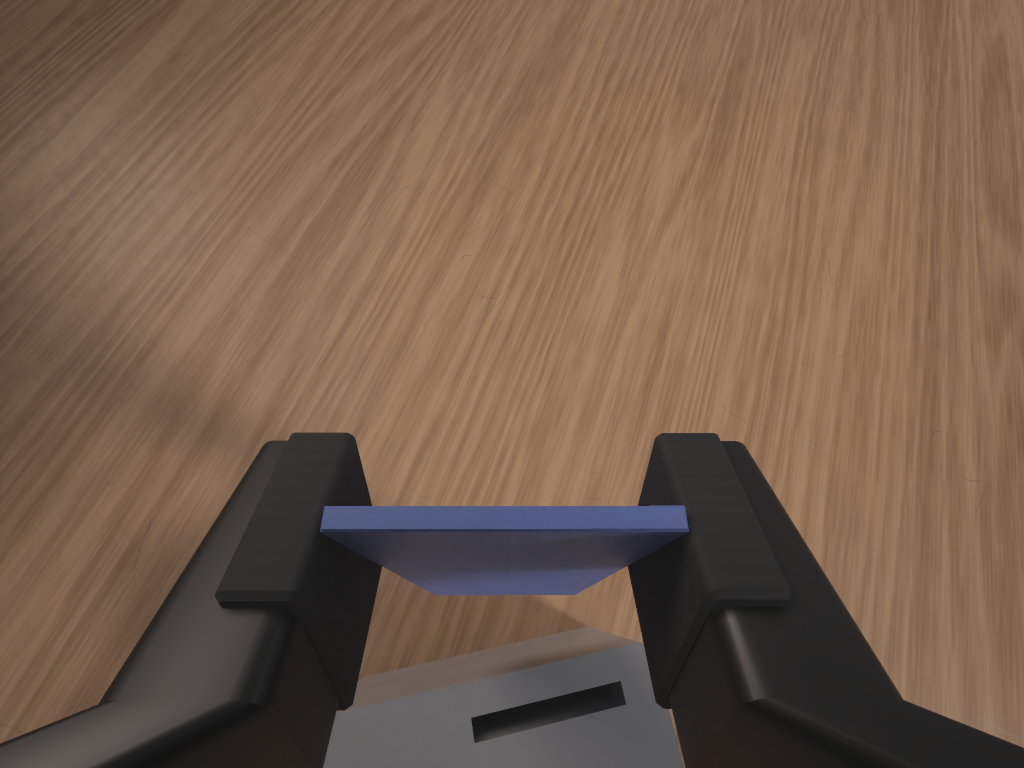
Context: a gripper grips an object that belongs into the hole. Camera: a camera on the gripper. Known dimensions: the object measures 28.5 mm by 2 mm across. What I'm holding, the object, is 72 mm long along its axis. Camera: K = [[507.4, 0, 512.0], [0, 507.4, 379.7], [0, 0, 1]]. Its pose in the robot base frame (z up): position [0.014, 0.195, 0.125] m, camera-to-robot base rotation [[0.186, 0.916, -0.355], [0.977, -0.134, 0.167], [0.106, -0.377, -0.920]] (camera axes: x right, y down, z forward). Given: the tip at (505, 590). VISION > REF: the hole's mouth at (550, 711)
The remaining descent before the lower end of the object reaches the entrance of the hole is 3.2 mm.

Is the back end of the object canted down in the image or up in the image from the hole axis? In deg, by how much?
Up, 4.2°
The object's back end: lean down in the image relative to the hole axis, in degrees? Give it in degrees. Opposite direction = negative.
-4.2
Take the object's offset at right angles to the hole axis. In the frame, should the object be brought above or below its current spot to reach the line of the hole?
Below
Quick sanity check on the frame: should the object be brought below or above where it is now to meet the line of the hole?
Below
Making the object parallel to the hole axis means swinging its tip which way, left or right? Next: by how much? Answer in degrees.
Left, 5.3°
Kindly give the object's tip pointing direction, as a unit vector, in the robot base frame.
[0.09, 0.08, -0.99]
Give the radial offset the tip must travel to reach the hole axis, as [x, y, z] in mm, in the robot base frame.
[23.4, 5.0, 0.0]
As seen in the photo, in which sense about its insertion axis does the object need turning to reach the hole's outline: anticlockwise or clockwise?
anticlockwise
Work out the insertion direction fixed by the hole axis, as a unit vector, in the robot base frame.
[0.00, 0.00, -1.00]
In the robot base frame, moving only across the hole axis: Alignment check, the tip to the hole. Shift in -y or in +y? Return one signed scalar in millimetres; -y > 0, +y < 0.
-5.0
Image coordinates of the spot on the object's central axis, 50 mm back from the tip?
(505, 557)
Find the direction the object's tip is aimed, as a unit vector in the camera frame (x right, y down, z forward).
[-0.01, 0.45, 0.89]
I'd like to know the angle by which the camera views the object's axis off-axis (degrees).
4.1°
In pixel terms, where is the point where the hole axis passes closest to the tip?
(552, 714)
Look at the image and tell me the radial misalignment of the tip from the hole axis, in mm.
23.9 mm
